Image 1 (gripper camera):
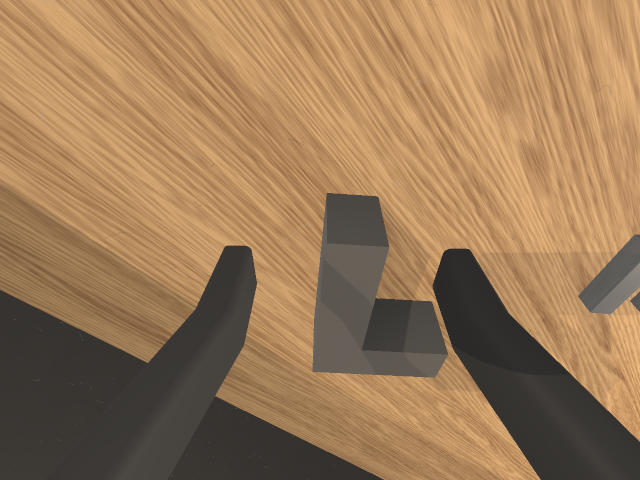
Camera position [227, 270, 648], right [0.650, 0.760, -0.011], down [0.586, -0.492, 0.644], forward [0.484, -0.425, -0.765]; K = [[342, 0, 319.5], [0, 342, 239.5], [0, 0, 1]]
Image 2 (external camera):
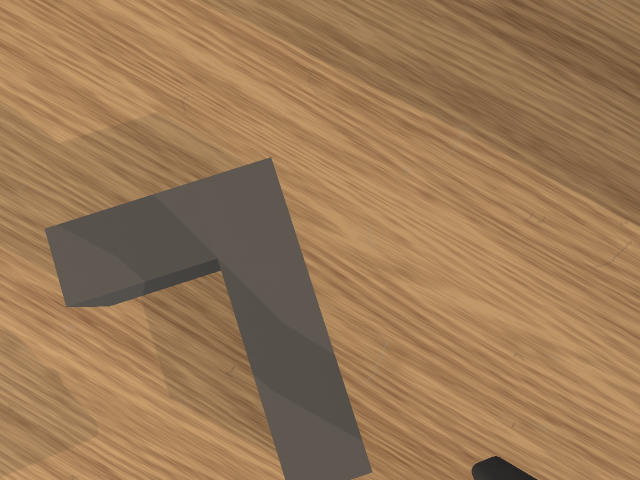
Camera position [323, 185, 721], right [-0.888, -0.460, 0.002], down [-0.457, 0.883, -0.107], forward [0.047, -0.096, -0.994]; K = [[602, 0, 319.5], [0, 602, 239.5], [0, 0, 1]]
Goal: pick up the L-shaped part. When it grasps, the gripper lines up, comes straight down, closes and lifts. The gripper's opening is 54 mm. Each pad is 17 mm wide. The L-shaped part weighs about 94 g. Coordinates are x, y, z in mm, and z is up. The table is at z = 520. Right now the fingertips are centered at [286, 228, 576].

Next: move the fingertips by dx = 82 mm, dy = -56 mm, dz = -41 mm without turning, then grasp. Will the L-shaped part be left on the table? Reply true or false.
true

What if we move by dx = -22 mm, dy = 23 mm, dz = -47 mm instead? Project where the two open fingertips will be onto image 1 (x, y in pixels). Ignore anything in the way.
[275, 103] and [433, 106]

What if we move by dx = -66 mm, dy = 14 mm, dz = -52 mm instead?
[149, 4] and [328, 6]

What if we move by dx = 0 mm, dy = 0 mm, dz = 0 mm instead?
[254, 267] and [437, 270]

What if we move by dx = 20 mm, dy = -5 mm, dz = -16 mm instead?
[291, 273] and [439, 275]

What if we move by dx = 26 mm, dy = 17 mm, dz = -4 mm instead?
[353, 279] and [523, 281]

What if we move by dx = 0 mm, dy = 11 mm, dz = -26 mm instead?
[288, 198] and [447, 201]
